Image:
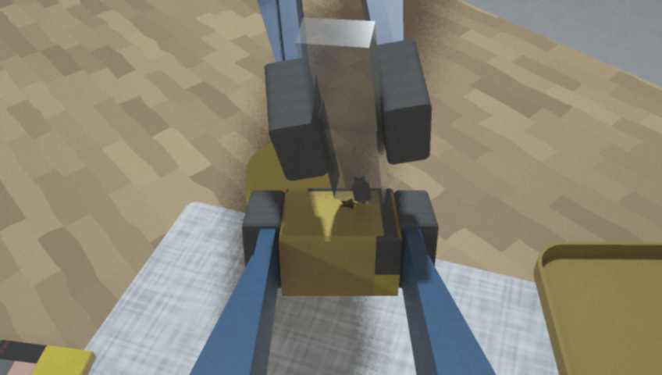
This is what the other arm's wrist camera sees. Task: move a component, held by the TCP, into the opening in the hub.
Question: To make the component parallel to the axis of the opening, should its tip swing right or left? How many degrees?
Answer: Left, 6 degrees
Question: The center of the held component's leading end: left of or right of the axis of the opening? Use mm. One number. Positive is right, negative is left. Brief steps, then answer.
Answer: Tip at (362, 199), opening at (348, 203)
Gap along the axis ≈ 1.1 mm
Pushed straight in, it lands at (362, 203)
Its miss has a component of 13.9 px right
Scale that way ≈ 4.3 px/mm
Offset = 13.9 / 4.3 = 3.2 mm
Answer: 3.2
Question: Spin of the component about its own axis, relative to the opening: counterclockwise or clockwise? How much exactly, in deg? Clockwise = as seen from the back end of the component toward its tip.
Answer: Clockwise, 13 degrees
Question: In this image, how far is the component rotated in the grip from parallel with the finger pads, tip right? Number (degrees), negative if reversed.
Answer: 0
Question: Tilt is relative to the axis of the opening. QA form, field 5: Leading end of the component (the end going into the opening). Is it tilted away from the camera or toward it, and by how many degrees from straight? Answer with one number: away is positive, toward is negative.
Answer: 30°
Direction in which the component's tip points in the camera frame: [0.12, 0.49, 0.86]
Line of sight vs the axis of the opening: 58 degrees
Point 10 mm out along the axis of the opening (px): (349, 165)
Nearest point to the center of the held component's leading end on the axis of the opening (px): (348, 199)
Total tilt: 31 degrees
